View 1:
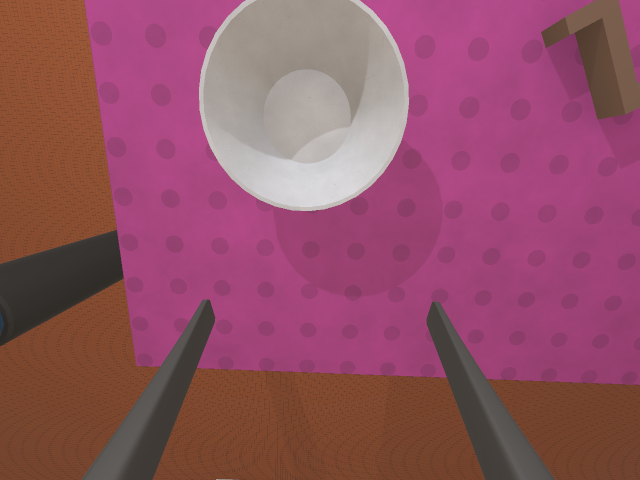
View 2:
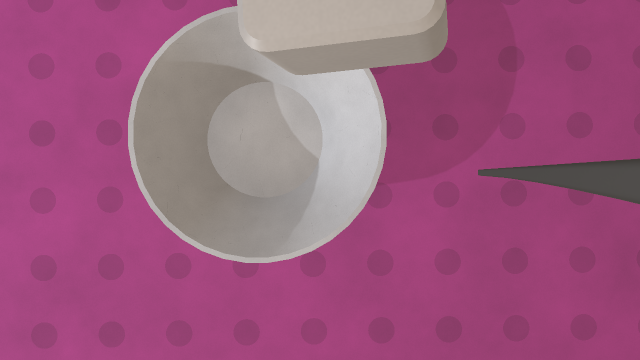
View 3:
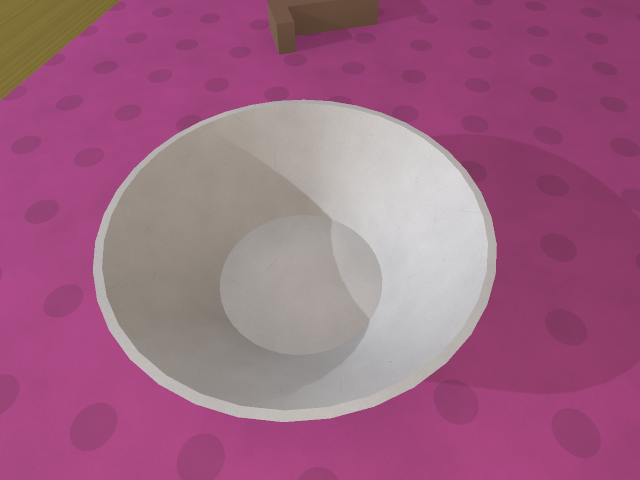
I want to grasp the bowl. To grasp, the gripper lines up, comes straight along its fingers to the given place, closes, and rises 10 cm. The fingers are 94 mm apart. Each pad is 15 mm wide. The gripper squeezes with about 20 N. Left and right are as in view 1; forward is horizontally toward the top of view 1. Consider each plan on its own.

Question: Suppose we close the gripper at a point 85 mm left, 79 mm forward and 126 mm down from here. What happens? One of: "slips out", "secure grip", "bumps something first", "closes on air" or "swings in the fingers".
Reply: closes on air

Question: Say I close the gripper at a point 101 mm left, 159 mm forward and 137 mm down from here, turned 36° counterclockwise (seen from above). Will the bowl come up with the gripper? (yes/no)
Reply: no

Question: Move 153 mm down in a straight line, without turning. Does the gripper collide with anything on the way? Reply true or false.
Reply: false
